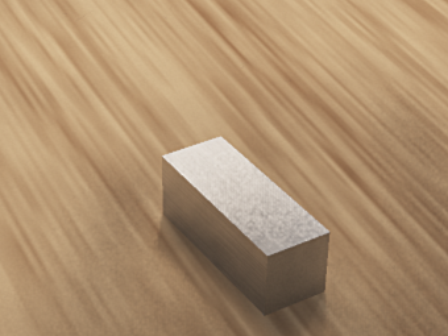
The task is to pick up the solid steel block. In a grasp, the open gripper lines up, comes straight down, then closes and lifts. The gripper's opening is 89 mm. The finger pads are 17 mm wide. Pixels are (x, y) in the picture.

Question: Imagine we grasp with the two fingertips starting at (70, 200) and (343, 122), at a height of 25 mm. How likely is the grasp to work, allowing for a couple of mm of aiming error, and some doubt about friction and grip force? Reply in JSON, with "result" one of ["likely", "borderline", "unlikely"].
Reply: {"result": "unlikely"}
